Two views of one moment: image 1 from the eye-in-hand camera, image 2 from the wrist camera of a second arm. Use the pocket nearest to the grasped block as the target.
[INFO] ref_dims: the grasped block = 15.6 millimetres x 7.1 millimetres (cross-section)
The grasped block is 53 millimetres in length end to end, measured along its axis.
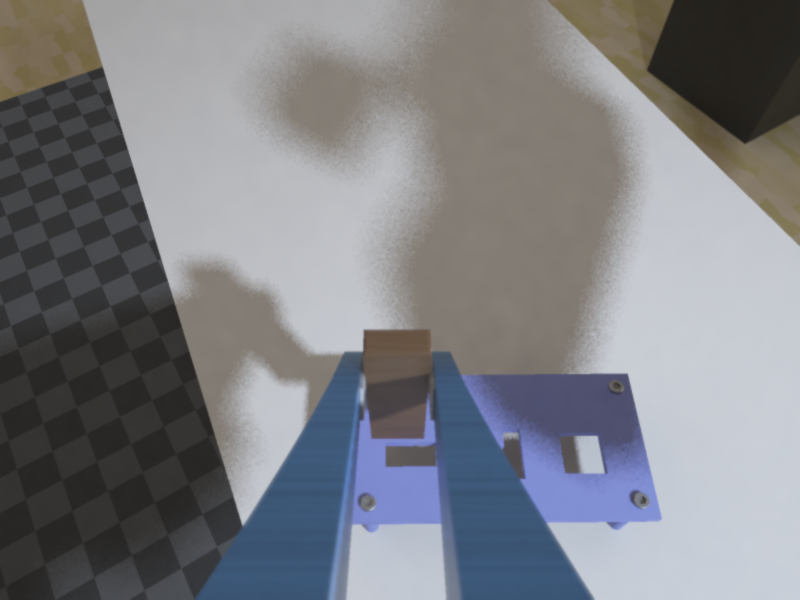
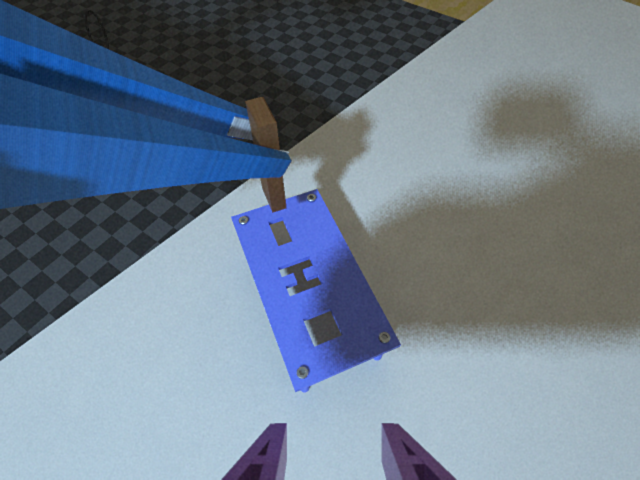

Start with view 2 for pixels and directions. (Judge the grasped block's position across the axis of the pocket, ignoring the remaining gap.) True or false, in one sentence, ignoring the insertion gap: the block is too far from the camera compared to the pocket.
True, it is too far from the camera.
